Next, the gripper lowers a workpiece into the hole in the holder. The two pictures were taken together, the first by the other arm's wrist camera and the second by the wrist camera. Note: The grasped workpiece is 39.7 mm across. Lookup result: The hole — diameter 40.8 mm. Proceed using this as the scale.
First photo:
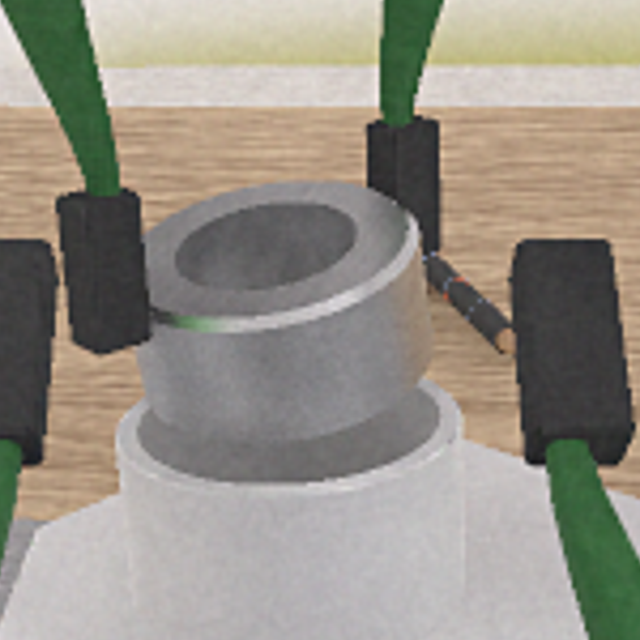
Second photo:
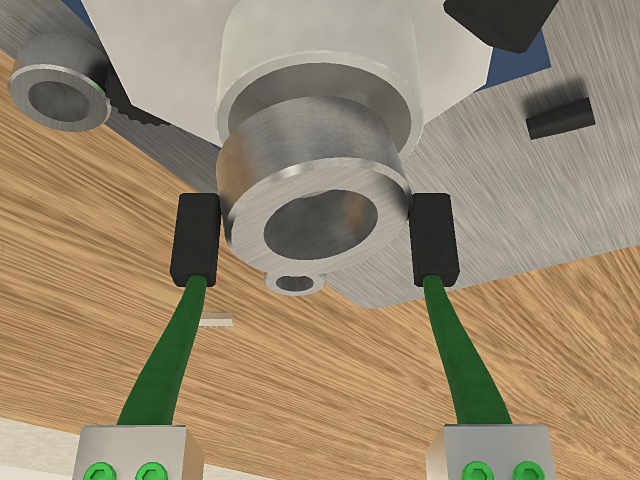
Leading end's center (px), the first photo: [287, 359]
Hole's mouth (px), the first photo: [288, 418]
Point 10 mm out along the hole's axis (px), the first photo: [283, 349]
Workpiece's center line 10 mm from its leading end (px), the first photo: [275, 295]
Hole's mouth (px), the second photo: [319, 130]
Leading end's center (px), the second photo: [305, 163]
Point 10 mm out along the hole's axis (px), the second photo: [319, 166]
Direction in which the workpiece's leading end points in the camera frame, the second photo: [-0.20, -0.81, 0.55]
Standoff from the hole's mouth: 6.7 mm
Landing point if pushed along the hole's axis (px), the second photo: [305, 140]
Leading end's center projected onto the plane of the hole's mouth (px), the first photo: [290, 405]

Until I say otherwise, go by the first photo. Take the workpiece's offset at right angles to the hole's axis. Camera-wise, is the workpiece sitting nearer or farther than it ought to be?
farther

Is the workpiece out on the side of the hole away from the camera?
Yes

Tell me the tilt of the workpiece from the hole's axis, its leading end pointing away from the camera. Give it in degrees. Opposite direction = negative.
10

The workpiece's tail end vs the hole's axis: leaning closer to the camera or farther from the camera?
Closer

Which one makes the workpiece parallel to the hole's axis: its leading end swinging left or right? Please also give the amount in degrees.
6° left

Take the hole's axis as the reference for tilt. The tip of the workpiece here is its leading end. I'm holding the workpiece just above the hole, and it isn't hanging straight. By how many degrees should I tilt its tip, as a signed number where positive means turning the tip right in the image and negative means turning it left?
-6°

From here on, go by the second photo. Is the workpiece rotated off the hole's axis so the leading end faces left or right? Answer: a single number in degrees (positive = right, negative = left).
-11

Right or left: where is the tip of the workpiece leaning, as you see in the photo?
left
